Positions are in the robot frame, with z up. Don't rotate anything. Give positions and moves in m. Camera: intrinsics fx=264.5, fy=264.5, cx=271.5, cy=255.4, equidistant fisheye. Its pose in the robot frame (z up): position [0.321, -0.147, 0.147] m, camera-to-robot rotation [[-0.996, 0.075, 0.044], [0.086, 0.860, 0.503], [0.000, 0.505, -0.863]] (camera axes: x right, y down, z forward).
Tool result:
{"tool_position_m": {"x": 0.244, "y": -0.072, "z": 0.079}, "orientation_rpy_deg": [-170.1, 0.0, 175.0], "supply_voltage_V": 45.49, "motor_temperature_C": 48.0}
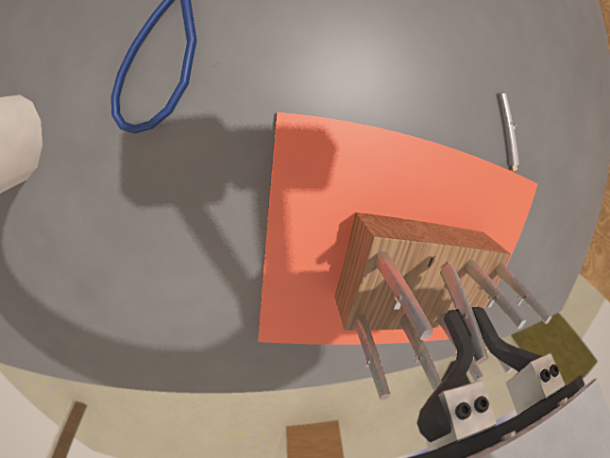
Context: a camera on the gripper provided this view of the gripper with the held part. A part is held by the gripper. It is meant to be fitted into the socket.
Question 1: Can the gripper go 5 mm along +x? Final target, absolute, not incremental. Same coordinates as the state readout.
{"x": 0.249, "y": -0.072, "z": 0.079}

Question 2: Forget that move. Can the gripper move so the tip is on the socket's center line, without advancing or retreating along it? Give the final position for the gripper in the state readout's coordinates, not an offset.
{"x": 0.247, "y": -0.068, "z": 0.079}
